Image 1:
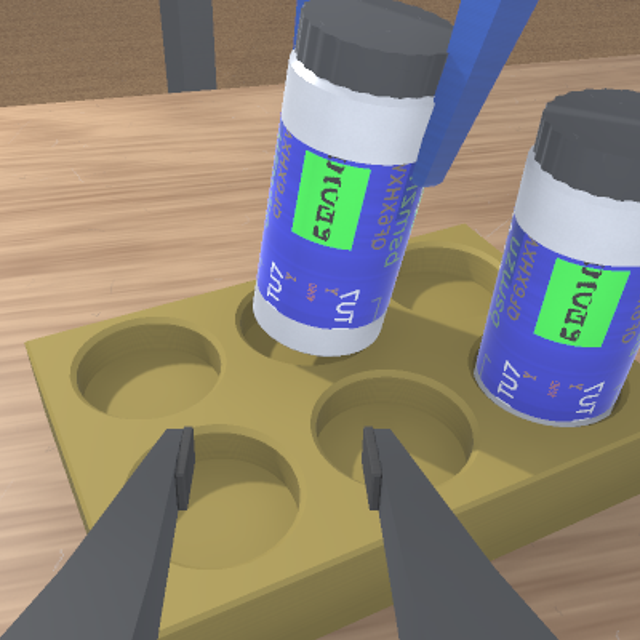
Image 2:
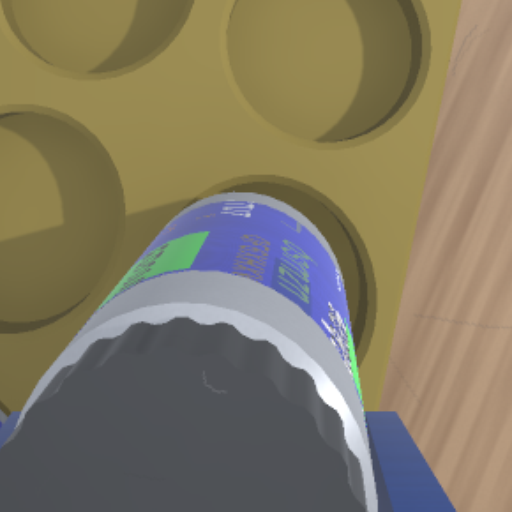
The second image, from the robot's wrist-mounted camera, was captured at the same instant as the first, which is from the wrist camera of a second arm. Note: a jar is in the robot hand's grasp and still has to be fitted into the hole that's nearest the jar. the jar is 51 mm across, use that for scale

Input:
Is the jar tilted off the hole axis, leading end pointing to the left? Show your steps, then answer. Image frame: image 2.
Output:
Leading end at (241, 299)
50 mm back along its center line: (220, 375)
If it were straight, that would be at (247, 348)
The difference has a component of 26.2 px to the left
At about 5.31 px/mm, that's 26.2 / 5.31 = 4.9 mm
Its tail end leans asin(4.9 / 50) = 6° that way, so its leading end points to the right
So: no
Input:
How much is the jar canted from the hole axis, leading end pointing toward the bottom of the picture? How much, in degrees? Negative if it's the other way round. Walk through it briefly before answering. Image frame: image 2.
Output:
Leading end at (241, 299)
50 mm back along its center line: (220, 375)
If it were straight, that would be at (247, 348)
The difference has a component of 28.2 px toward the bottom of the picture
At about 5.92 px/mm, that's 28.2 / 5.92 = 4.8 mm
Its tail end leans asin(4.8 / 50) = 6° that way, so its leading end points toward the top of the picture
So: -6
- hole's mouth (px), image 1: (306, 317)
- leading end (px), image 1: (316, 316)
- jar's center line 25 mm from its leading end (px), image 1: (328, 263)
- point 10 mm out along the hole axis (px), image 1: (307, 297)
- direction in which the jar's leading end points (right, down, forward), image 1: [-0.14, 0.72, 0.68]
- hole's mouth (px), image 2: (262, 295)
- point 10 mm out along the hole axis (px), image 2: (264, 303)
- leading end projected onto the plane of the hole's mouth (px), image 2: (241, 296)
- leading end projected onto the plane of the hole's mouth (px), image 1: (316, 323)
